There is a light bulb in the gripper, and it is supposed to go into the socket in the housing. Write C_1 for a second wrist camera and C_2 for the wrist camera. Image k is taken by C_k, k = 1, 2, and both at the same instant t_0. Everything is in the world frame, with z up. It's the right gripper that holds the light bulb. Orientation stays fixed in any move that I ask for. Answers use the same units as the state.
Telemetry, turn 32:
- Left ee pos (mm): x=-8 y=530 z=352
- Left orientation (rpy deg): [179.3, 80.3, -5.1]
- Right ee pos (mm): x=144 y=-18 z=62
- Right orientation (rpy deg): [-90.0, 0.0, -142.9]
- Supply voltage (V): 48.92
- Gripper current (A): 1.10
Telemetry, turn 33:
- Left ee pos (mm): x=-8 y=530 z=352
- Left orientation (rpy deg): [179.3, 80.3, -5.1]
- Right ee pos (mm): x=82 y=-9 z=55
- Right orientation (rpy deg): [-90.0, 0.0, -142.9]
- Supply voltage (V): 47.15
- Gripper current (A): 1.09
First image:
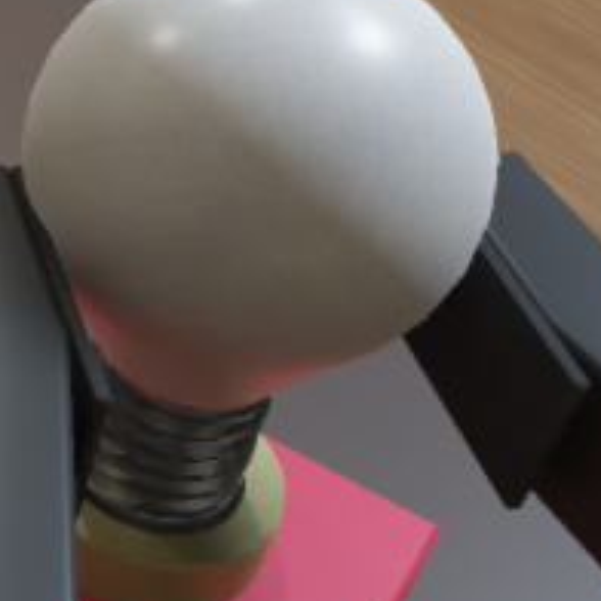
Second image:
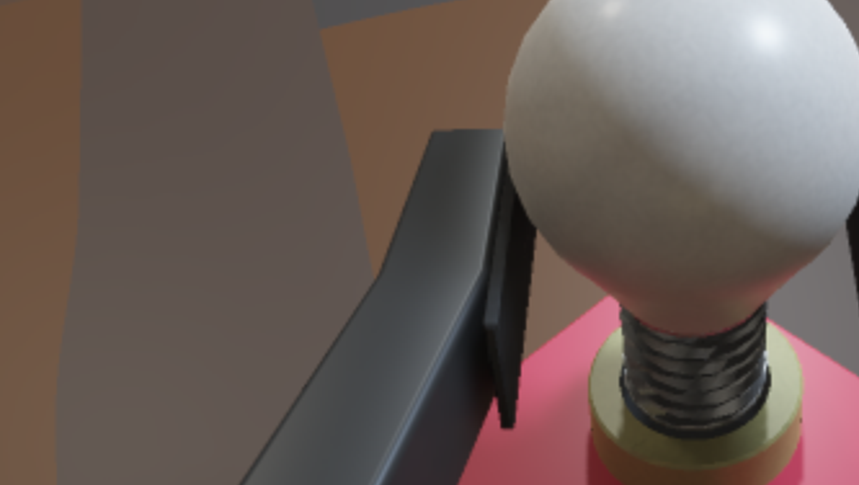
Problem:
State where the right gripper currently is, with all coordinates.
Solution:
x=82 y=-9 z=55
